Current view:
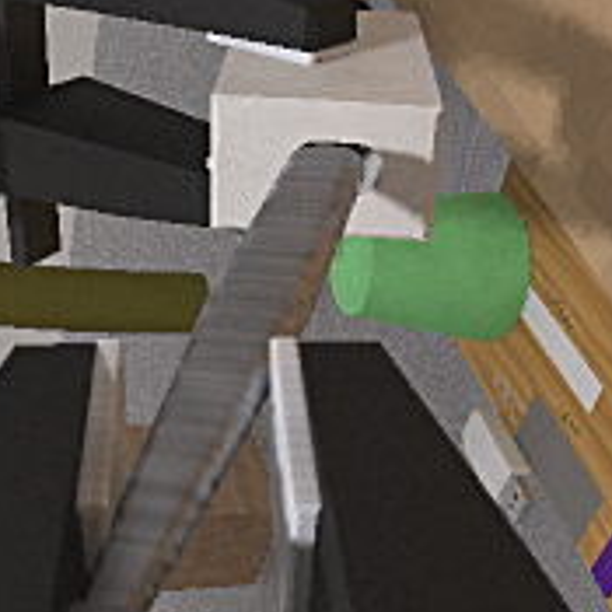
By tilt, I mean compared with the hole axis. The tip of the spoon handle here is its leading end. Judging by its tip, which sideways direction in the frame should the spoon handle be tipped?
Left

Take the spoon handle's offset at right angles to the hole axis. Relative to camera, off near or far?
Near
